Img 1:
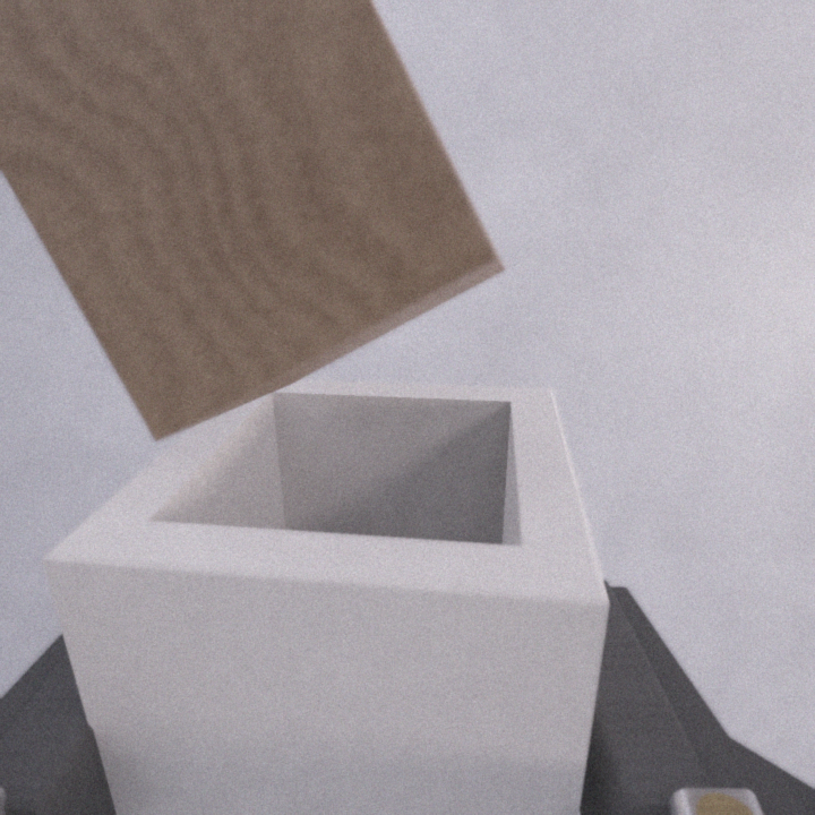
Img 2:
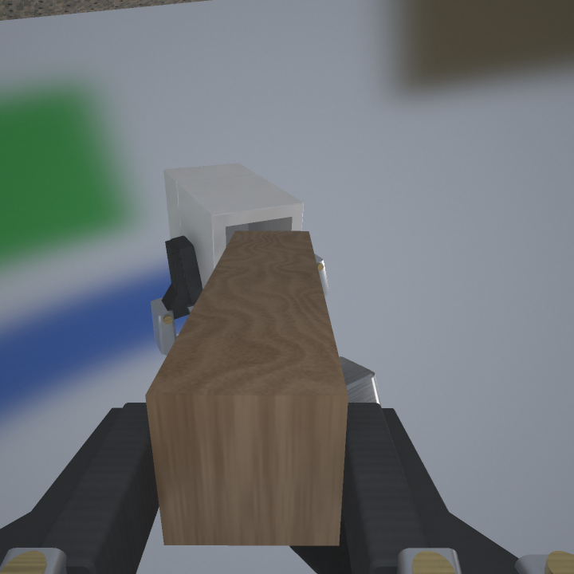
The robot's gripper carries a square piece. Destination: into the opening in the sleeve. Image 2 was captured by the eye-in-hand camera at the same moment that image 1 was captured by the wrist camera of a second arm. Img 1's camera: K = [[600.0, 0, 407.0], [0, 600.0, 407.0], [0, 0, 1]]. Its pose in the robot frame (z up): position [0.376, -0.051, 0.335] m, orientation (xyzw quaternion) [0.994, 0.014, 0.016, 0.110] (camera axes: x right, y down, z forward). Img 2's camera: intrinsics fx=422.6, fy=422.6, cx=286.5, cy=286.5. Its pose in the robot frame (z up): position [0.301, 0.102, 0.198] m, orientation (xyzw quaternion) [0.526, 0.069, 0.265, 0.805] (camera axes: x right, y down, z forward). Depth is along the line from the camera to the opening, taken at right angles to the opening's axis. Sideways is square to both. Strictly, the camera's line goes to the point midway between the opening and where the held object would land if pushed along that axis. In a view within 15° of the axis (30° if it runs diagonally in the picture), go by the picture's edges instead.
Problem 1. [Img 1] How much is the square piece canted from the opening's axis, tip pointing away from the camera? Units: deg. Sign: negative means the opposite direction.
-18
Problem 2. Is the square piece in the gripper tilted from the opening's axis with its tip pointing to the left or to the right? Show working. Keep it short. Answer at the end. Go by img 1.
Tip at [363, 340]
30 mm back along its center line: [223, 73]
If it were straight, that would be at [350, 3]
The difference has a component of 140.9 px to the left
At about 10.85 px/mm, that's 140.9 / 10.85 = 13.0 mm
Its rear end leans asin(13.0 / 30) = 26° that way, so its tip points to the right
Answer: right
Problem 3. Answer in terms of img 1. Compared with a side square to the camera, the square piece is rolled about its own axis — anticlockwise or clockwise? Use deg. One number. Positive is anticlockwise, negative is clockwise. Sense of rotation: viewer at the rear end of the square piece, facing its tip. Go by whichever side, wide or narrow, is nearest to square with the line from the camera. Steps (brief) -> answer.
Across its tip, its midline runs from [239, 406] to [502, 265]
Square to the camera, that would run from [226, 411] to [499, 269]
So it's rolled about 15° clockwise
Answer: -15
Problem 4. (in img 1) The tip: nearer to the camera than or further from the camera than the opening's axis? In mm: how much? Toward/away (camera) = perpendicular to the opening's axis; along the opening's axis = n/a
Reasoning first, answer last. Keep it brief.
Img 1: tip at [363, 340], opening at [365, 449]
Img 2: tip at [272, 266], opening at [259, 254]
Let g be the gap along the axis, d the offset away from img 1's camera, and s the offset to the right in img 1
s ≈ 0.2 mm
In img 1 it looks 11.4 mm out along the axis: 0.9 g + 0.44 d = 11.4
In img 2 it looks 7.7 mm out along the axis: 0.59 g - 0.7 d + 0.41 s = 7.7
Solving: g = 12.7 mm, d = -0.1 mm
Answer: nearer, 0.1 mm
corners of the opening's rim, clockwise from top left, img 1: [272, 392], [510, 401], [522, 546], [147, 520]
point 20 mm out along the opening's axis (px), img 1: [358, 270]
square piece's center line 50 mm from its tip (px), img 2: [267, 308]
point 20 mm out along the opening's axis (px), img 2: [279, 273]
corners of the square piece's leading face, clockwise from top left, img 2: [235, 230], [308, 231], [307, 299], [237, 299]
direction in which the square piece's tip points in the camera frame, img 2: [0.00, -0.33, 0.94]
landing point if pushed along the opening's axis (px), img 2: [260, 254]
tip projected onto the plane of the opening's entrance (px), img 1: [367, 449]
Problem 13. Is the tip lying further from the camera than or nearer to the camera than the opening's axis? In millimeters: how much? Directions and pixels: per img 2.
further, 0.2 mm
